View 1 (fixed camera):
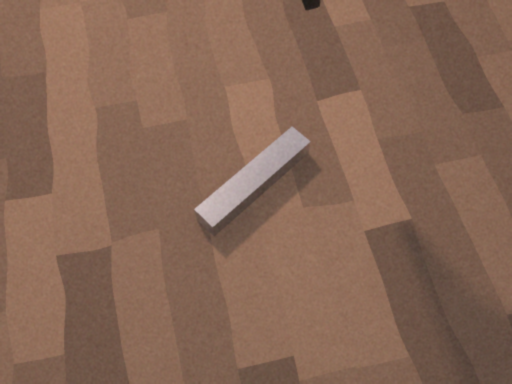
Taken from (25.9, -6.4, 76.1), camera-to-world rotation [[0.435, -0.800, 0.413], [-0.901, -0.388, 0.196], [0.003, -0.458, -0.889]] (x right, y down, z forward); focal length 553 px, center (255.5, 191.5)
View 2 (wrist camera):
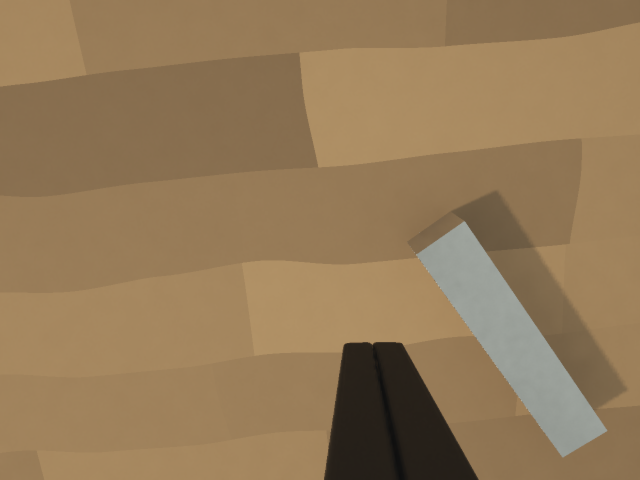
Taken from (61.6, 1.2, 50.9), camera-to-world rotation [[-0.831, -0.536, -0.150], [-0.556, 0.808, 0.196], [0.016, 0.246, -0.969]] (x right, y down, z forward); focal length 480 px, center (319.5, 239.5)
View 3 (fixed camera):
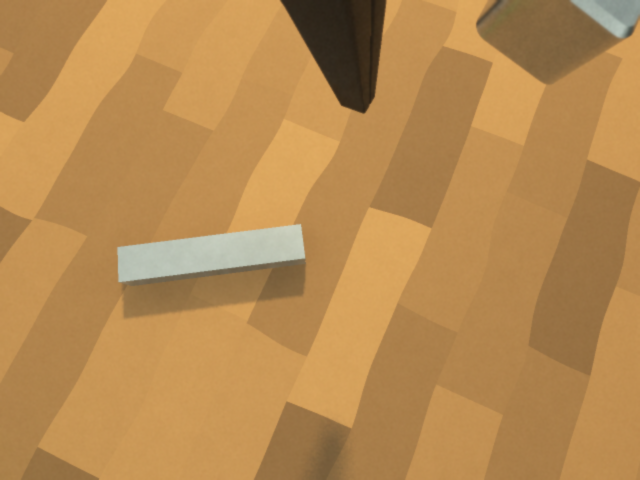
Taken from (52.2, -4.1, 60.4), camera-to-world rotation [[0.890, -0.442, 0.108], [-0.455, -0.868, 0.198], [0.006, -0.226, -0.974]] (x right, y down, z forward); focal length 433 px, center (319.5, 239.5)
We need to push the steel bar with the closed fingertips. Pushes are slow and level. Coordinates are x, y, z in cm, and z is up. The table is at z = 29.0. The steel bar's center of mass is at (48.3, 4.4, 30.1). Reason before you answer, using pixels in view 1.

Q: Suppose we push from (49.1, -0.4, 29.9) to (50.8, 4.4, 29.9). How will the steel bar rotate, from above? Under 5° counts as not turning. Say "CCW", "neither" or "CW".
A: Center of mass: (254, 179)
Path: (304, 194) to (266, 160)
Looking along the push, its line passes 2.4 cm right of the center of mass.
Pushing on the right turns it counterclockwise.
Answer: CCW
